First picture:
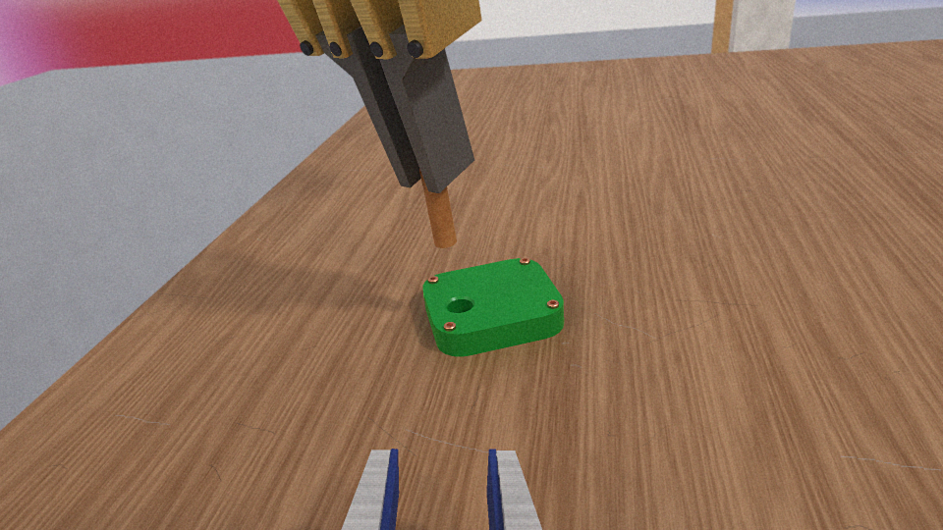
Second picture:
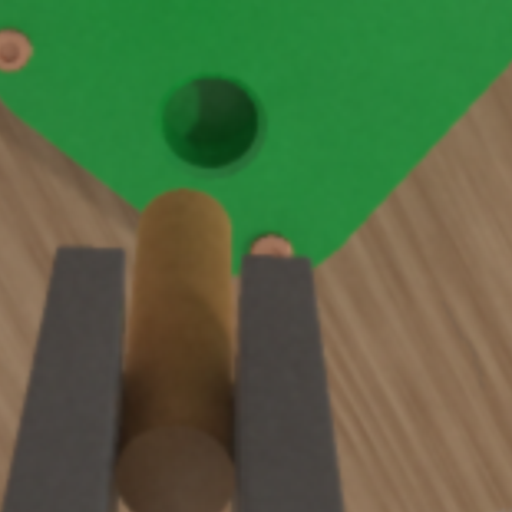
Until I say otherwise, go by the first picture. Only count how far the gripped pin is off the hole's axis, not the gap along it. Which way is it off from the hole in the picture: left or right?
Left
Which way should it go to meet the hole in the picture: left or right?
Right
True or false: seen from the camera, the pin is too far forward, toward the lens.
False
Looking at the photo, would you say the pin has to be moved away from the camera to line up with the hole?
No
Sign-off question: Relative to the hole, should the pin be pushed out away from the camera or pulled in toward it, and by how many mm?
In toward the camera, 2.4 mm
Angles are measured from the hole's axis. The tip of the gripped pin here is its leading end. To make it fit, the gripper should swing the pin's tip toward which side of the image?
Left
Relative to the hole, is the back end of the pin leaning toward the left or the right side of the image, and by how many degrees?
Toward the left side, 3 degrees
